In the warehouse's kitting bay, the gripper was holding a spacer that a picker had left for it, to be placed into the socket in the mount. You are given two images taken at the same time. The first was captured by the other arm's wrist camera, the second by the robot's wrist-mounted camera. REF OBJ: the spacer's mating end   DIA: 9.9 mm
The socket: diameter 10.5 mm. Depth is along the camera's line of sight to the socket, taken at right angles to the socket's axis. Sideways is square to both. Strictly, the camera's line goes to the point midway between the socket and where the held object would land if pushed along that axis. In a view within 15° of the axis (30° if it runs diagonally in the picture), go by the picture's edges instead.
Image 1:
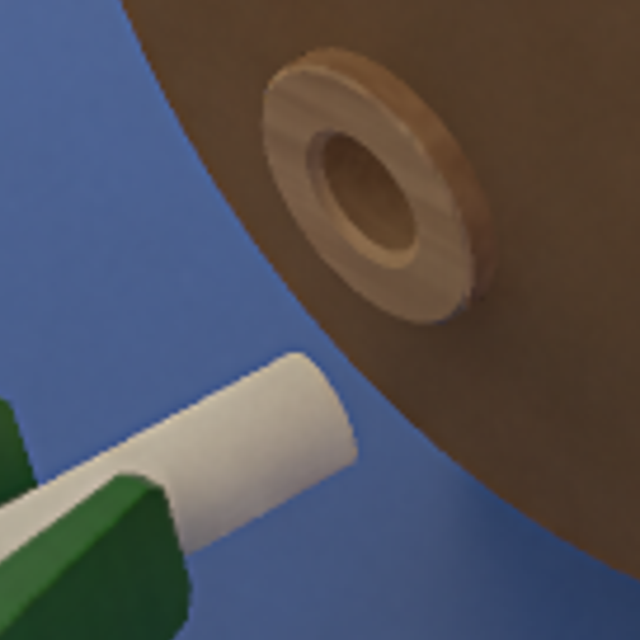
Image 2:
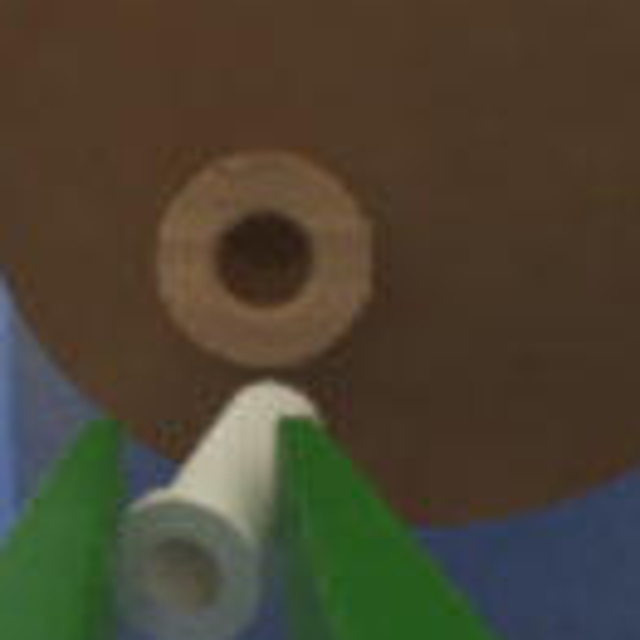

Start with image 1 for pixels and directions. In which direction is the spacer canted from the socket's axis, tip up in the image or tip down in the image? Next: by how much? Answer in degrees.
Down, 8°
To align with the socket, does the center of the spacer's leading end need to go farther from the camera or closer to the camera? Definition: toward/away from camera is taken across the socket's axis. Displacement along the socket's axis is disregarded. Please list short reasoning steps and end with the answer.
Image 1: tip at x=322, y=407, socket at x=361, y=199
Image 2: tip at x=273, y=430, socket at x=264, y=264
Let g be the gap along the axis, d the offset away from image 1's camera, and s the offset downward in image 1
s ≈ 11.3 mm
In image 1 it looks 11.9 mm out along the axis: 0.88 g + 0.48 d - 0.02 s = 11.9
In image 2 it looks 16.5 mm out along the axis: 0.27 g + 0.79 d + 0.55 s = 16.5
Solving: g = 8.2 mm, d = 10.2 mm
Final answer: Closer
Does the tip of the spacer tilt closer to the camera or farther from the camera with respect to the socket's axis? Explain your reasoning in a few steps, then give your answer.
If it were straight, the spacer would be seen about 65° from end-on
It's seen about 74° from end-on
Its back end leans 74 - 65 = 9° farther from the camera, so its tip points closer to the camera
Final answer: Closer
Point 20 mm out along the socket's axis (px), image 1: x=159, y=340
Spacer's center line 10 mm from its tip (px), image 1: x=211, y=468
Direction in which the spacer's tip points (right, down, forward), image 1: [0.80, -0.43, 0.41]
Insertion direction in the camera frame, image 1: [0.67, -0.51, 0.54]
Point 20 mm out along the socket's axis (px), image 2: x=255, y=323
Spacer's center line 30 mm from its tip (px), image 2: x=187, y=565
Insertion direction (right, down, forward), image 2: [0.08, -0.19, 0.98]
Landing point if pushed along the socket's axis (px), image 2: x=275, y=401
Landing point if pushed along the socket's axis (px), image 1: x=397, y=351
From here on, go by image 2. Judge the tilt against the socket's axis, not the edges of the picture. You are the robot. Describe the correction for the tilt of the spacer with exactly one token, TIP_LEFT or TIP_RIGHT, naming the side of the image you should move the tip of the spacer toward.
TIP_LEFT
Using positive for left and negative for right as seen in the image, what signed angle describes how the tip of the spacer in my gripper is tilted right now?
-12°
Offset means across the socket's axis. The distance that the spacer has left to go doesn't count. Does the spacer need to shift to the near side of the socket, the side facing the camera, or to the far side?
near
